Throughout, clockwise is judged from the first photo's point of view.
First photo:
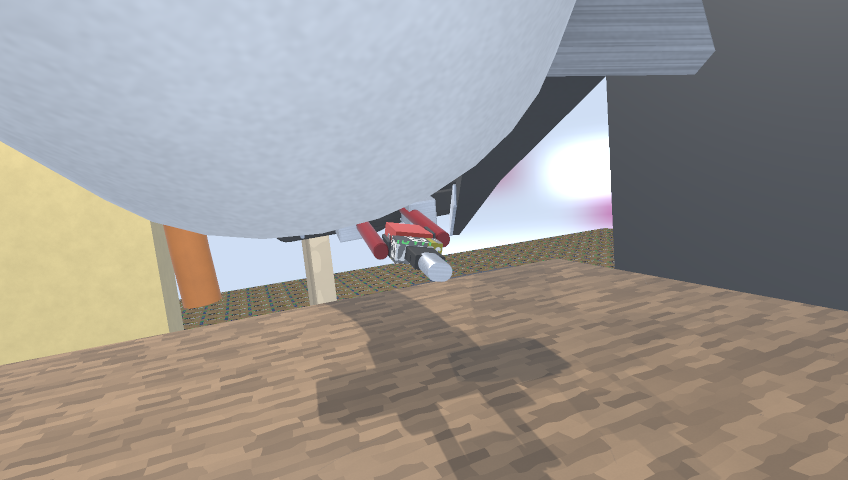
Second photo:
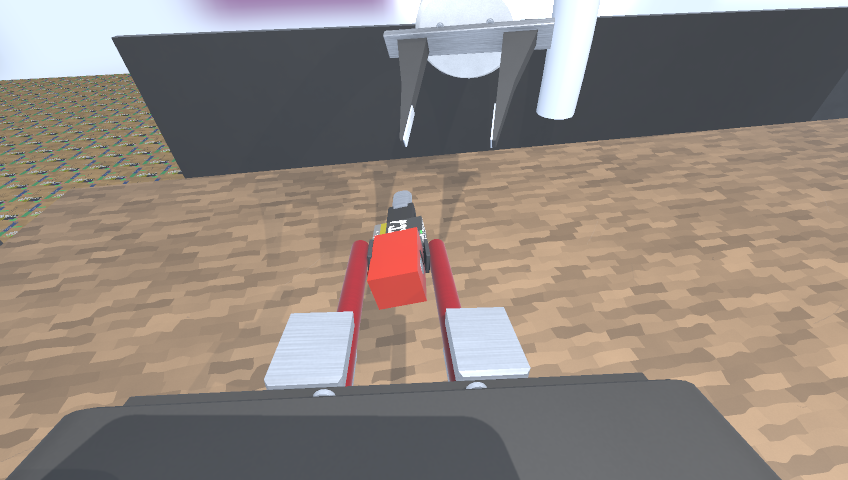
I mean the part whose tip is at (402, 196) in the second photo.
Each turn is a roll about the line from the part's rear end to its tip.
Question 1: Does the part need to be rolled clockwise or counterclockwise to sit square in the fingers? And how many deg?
Counterclockwise, 15°
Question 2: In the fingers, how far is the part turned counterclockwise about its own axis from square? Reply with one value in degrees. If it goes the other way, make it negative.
-15
